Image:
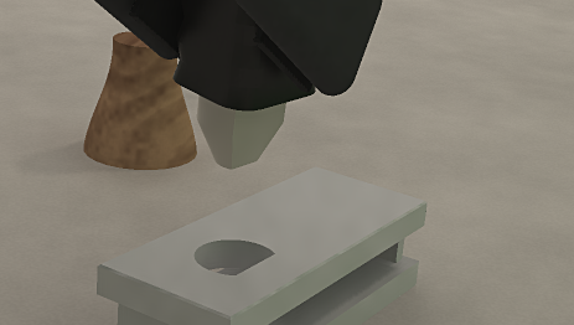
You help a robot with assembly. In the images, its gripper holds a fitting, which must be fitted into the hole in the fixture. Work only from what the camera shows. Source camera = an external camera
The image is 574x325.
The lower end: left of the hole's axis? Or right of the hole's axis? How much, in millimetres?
left, 1.4 mm

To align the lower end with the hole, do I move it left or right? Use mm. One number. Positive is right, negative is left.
1.4

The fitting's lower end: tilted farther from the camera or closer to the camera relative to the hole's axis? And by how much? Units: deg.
farther, 5°

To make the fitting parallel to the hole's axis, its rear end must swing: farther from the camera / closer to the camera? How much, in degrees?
farther, 5°

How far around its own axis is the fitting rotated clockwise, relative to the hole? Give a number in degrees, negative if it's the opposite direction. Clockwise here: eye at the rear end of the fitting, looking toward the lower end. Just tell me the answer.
9

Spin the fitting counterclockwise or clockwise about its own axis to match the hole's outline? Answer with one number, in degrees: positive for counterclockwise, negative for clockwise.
9

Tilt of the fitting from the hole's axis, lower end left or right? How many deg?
left, 2°

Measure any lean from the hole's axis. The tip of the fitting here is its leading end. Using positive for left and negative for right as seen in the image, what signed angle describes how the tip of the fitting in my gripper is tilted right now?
2°

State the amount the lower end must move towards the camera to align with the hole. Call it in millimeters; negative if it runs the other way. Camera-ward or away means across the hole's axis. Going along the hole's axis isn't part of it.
-6.0

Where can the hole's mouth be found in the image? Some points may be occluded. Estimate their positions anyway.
[236, 257]

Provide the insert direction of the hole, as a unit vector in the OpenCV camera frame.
[-0.11, 0.93, 0.34]

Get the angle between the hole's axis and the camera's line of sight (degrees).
65°

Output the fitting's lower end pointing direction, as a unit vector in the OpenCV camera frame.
[-0.16, 0.90, 0.42]

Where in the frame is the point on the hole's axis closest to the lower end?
[244, 150]

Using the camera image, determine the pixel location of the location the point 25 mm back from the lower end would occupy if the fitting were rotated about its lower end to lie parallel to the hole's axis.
[246, 24]

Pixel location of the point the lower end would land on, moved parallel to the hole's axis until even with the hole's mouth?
[227, 270]
